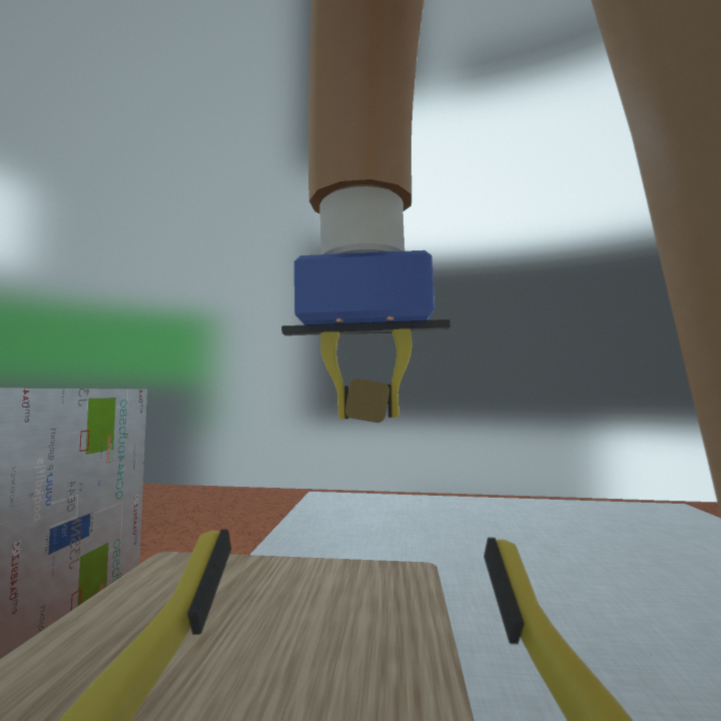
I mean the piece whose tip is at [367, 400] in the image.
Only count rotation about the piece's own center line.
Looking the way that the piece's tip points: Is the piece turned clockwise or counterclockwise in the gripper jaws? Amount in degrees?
counterclockwise, 12°
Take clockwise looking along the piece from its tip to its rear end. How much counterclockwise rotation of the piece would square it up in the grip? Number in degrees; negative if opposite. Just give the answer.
12
